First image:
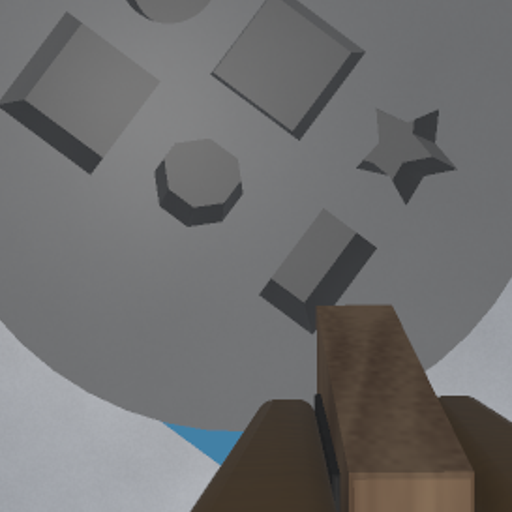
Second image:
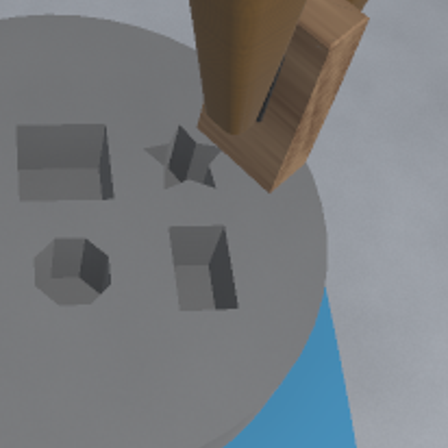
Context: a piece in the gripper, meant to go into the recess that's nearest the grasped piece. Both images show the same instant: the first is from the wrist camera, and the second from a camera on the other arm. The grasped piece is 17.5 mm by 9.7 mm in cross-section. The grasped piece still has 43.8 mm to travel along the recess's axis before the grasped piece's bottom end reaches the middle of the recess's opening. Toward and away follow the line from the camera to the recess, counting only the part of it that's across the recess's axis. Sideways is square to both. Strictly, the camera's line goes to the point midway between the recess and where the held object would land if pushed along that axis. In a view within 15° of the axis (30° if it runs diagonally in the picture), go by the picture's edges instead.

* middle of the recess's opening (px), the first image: (318, 271)
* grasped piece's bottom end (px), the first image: (354, 371)
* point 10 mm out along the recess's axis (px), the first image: (324, 287)
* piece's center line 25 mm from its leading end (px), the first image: (385, 486)
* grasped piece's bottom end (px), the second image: (250, 146)
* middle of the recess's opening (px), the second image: (202, 267)
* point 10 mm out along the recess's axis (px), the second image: (212, 243)
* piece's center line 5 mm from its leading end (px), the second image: (256, 129)
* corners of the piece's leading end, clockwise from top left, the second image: (196, 128), (233, 101), (304, 164), (268, 195)
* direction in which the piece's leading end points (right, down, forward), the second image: [0.03, 0.51, 0.86]
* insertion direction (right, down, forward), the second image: [0.01, 0.53, 0.85]
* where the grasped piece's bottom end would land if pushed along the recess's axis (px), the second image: (203, 267)
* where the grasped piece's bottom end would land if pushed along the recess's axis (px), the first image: (318, 272)

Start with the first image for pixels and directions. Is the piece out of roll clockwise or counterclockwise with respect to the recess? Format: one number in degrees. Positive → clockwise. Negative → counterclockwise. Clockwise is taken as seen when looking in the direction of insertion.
-38

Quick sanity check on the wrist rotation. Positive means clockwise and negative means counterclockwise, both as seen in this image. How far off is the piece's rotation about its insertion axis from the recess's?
-38°

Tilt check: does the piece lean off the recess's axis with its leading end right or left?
right
